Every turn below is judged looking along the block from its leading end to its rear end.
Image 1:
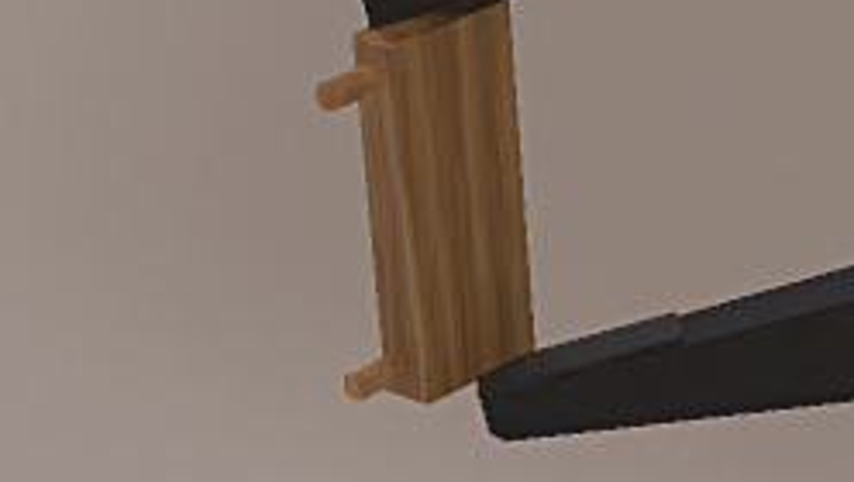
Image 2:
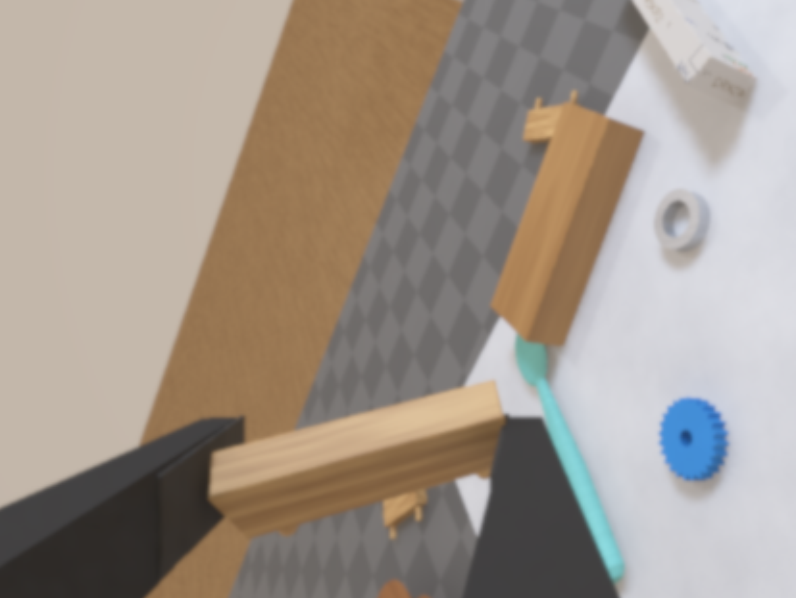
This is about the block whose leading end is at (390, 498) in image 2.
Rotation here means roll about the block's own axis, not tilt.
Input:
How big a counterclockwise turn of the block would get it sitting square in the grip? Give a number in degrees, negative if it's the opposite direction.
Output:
16
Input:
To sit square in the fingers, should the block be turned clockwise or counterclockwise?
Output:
Counterclockwise
